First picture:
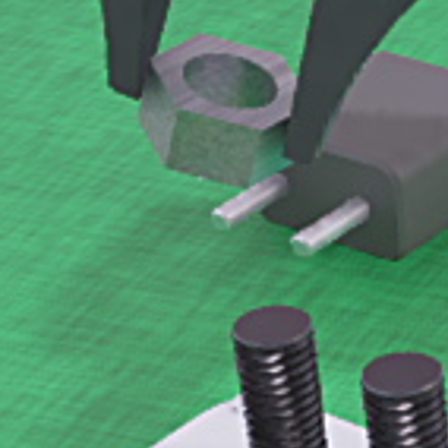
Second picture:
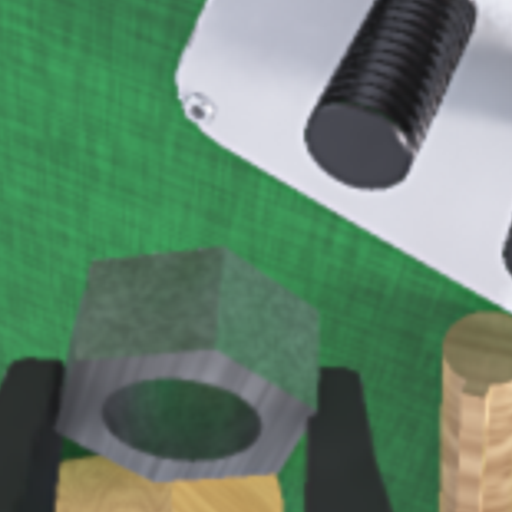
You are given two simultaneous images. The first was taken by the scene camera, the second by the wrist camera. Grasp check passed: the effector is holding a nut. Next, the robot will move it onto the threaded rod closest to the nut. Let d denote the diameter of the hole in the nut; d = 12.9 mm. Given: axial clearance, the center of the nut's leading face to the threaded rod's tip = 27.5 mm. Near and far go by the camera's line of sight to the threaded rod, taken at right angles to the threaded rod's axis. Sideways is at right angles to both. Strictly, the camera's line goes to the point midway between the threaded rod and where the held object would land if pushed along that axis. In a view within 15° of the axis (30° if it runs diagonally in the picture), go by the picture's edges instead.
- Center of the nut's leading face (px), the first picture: x=216, y=141
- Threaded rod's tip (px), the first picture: x=271, y=324
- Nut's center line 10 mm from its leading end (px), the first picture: x=230, y=82
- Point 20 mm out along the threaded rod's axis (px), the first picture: x=255, y=200
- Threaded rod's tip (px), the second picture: x=356, y=150
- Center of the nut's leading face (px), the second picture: x=191, y=321
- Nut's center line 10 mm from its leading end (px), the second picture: x=181, y=420
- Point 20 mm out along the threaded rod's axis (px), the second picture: x=282, y=292
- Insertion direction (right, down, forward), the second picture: [0.33, -0.56, 0.76]
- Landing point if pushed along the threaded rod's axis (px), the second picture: x=306, y=121
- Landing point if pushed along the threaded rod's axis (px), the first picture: x=241, y=313
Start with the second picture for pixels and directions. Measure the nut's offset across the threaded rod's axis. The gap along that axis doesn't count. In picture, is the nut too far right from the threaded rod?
No
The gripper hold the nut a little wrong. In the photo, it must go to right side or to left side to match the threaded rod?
Right side
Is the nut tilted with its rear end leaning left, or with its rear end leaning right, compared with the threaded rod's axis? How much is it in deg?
19 degrees right
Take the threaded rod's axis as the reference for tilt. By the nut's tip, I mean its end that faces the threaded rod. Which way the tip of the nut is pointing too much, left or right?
It points too much to the left.
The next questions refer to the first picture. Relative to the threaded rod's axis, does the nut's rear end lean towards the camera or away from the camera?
Towards
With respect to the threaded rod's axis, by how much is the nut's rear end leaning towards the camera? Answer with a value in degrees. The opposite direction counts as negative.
10
